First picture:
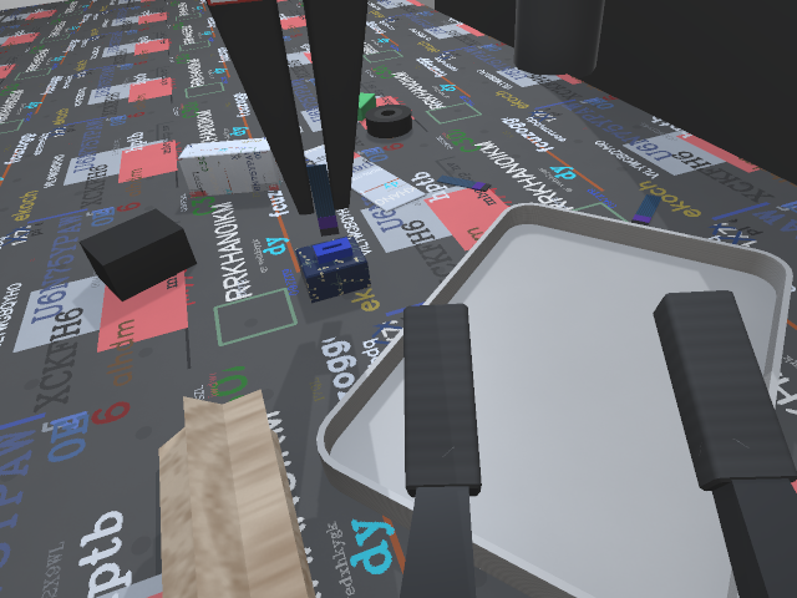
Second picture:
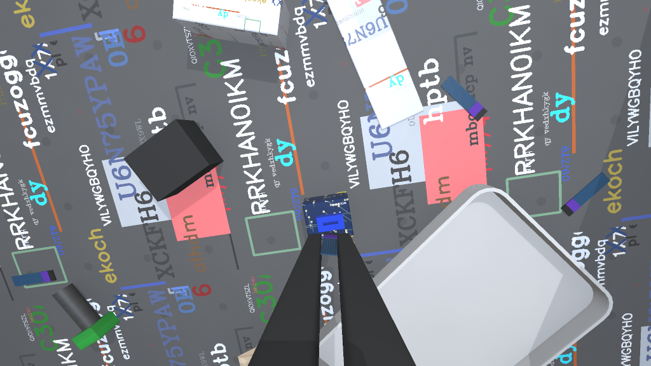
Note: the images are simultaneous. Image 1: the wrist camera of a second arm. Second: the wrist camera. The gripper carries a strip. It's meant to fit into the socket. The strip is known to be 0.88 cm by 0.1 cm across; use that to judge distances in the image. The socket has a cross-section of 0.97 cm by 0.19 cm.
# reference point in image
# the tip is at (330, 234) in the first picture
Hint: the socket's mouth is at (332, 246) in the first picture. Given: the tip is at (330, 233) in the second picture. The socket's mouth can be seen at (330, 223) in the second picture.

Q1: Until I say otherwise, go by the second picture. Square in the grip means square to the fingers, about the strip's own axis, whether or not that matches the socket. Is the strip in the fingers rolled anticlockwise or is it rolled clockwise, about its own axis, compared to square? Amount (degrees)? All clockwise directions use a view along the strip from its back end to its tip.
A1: 5 deg clockwise

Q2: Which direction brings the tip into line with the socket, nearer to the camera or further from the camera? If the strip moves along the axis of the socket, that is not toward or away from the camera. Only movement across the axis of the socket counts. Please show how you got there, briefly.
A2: The second picture: tip at (330, 233), socket at (330, 223)
The first picture: tip at (330, 234), socket at (332, 246)
Let g be the gap along the axis, d the offset away from the second picture's camera, and s the offset to the right in the second picture
s ≈ 0.5 mm
In the second picture it looks 6.4 mm out along the axis: 0.32 g + 0.95 d = 6.4
In the first picture it looks 5.7 mm out along the axis: 0.84 g - 0.54 d - 0.03 s = 5.7
Solving: g = 9.2 mm, d = 3.7 mm
Final answer: Nearer

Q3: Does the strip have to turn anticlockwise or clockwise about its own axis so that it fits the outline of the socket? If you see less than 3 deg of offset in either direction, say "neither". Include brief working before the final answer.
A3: Across its tip, its midline runs from (323, 233) to (337, 234)
Matched to the socket, that would run from (323, 234) to (337, 232)
So it's rolled about 13° clockwise
Final answer: Anticlockwise
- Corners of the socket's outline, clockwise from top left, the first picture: (322, 248), (340, 243), (341, 245), (323, 249)
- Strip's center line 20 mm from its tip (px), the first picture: (322, 197)
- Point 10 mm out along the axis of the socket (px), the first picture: (328, 229)
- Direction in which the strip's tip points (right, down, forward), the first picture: [0.11, 0.80, 0.59]
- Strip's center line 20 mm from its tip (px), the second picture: (329, 244)
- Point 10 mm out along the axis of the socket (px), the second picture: (330, 228)
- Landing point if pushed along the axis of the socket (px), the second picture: (330, 228)
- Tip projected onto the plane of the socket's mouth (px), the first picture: (333, 250)

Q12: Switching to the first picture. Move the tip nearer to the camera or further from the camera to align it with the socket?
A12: Further
